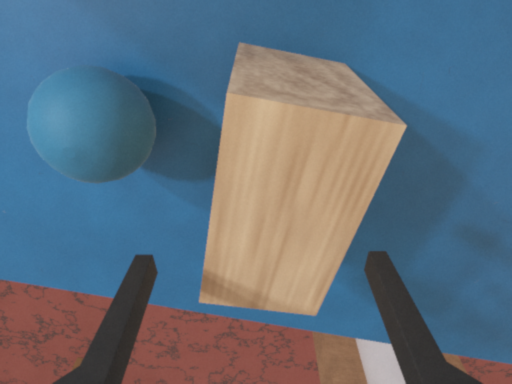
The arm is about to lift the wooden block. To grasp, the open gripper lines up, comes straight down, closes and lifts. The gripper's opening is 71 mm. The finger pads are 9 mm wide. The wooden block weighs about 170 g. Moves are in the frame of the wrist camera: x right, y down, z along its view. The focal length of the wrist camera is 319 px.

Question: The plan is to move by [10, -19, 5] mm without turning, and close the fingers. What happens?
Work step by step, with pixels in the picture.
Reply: Open fingertips: [187, 208] and [389, 205]
Their height above the table: 59 mm
Way in: clear.
The fingers overlap it by 11 mm from their tips.
Width at the pads: 49 mm
Once gripped, the pads press on it about 10° from head-on.
Weight: about 170 g
Center of mass: [276, 175], 2 mm horizontally from the middle of where it's gripped
The pads can hold that.
Answer: It's held firmly, and lifts cleanly.

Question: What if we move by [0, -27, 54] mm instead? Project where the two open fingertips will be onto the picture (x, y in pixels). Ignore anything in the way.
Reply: [189, 187] and [329, 185]

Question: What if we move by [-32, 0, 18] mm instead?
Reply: [88, 254] and [268, 251]
